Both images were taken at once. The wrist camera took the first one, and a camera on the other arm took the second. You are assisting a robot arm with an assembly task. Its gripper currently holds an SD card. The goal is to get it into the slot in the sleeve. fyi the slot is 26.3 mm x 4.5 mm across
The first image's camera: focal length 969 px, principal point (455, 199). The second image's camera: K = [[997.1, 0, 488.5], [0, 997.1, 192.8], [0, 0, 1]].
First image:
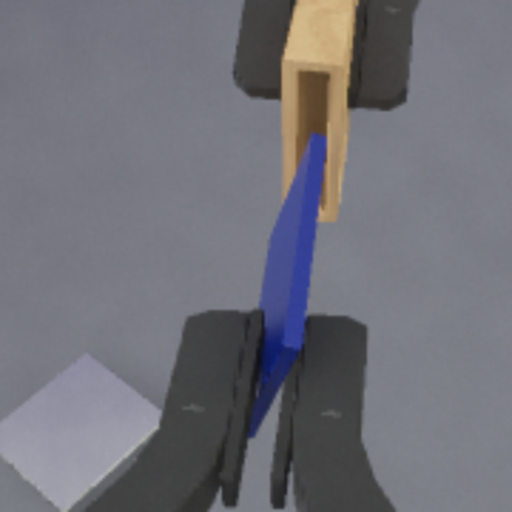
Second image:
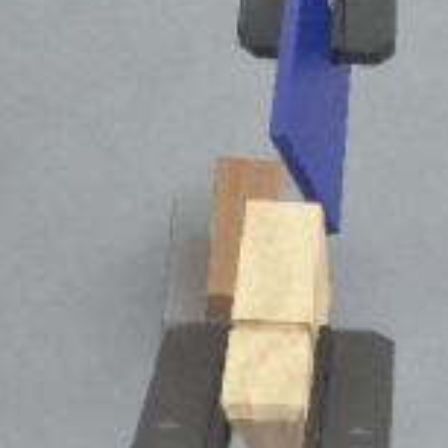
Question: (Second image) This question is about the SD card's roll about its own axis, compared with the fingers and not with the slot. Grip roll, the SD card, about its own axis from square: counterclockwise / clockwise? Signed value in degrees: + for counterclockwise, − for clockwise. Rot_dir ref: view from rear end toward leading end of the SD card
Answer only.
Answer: -16
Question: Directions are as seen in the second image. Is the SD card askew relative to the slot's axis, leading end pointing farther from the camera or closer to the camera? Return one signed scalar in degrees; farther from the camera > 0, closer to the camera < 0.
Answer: -7
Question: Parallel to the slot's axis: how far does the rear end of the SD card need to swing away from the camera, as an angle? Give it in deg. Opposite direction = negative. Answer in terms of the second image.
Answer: -7
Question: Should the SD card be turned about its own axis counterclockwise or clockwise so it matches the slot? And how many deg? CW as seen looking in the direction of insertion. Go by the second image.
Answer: counterclockwise, 15°
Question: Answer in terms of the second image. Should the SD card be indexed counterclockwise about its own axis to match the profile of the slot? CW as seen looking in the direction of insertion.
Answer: yes
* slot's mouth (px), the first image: (311, 147)
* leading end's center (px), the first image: (297, 189)
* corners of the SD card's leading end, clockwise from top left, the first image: (312, 131), (327, 135), (283, 239), (270, 236)
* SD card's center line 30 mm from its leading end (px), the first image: (269, 380)
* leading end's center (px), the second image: (306, 189)
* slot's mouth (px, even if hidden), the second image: (292, 253)
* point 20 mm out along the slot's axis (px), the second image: (307, 115)
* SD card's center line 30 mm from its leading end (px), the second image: (322, 16)
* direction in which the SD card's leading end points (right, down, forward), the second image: [0.02, 0.84, -0.54]
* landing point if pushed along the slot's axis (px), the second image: (299, 254)
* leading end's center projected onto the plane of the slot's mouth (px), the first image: (305, 147)
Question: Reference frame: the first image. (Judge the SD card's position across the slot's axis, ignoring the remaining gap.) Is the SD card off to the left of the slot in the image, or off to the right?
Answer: It's off to the left.
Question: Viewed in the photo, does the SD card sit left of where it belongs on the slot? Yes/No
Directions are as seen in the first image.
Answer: Yes
